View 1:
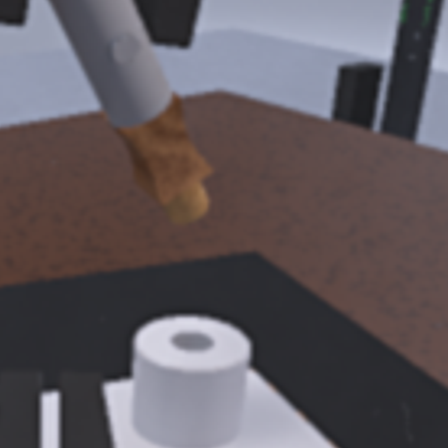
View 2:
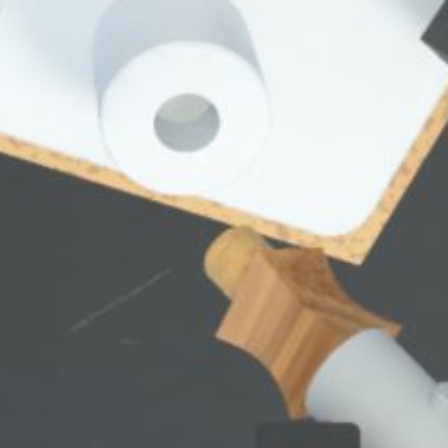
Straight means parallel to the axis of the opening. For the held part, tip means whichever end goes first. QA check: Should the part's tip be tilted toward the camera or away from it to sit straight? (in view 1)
The tip should be tilted 17° toward the camera.
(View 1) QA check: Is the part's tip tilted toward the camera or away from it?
The tip is tilted 17° away from the camera.
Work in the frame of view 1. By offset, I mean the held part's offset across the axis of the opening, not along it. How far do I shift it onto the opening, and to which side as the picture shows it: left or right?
2.1 mm to the right
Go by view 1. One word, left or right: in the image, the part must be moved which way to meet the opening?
right
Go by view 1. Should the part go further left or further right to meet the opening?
right
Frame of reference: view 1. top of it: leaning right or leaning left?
left
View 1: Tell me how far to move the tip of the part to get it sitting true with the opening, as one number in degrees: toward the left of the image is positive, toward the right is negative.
25°
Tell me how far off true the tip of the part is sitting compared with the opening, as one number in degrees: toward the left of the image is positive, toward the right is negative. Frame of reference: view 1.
-25°
